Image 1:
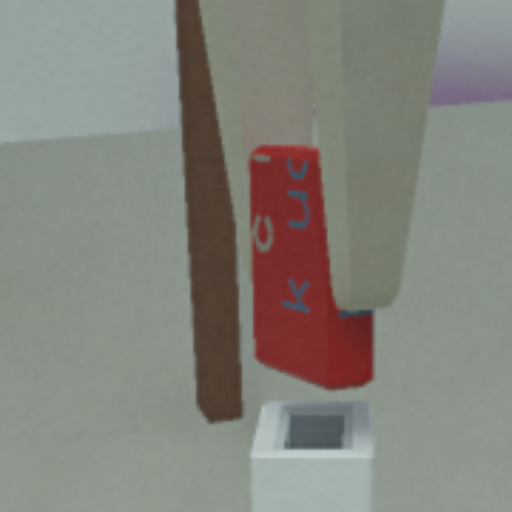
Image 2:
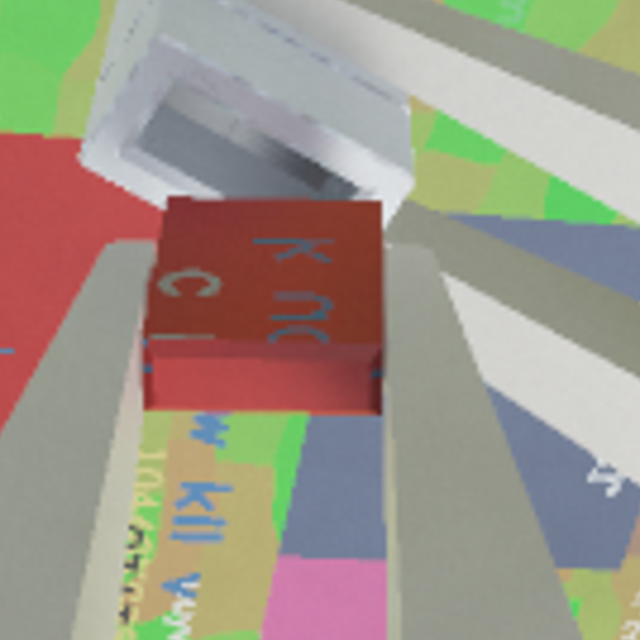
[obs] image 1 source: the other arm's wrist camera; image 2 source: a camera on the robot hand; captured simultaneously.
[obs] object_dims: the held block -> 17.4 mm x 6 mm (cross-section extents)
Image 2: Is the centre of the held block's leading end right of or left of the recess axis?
right
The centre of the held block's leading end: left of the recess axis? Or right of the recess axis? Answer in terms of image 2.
right
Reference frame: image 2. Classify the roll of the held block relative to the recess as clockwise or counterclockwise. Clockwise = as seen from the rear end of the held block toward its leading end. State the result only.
counterclockwise
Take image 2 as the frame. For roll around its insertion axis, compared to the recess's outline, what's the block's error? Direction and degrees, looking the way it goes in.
Counterclockwise 31°
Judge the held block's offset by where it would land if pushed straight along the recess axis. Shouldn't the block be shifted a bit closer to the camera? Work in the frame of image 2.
Yes
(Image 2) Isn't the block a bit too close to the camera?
No
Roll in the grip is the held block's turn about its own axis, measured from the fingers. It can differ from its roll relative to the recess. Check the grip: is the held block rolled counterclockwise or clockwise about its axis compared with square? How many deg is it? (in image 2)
0 degrees
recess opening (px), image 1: (314, 426)
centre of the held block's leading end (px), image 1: (312, 376)
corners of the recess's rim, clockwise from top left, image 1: (289, 407), (343, 407), (342, 446), (282, 446)
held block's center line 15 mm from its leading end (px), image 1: (310, 243)
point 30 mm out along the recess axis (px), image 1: (312, 164)
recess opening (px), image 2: (246, 171)
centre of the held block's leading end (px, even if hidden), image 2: (274, 226)
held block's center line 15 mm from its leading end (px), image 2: (267, 315)
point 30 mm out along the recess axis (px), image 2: (230, 351)
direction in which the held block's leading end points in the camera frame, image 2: [0.04, -0.47, 0.88]
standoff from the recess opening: 6.7 mm
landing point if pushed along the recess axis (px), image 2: (277, 190)
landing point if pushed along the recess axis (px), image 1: (312, 432)
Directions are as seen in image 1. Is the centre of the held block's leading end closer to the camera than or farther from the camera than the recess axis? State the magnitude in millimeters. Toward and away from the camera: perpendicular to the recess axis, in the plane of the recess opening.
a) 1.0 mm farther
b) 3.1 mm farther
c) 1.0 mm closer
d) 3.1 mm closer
d
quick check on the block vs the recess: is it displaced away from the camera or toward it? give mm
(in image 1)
toward the camera, 3.1 mm
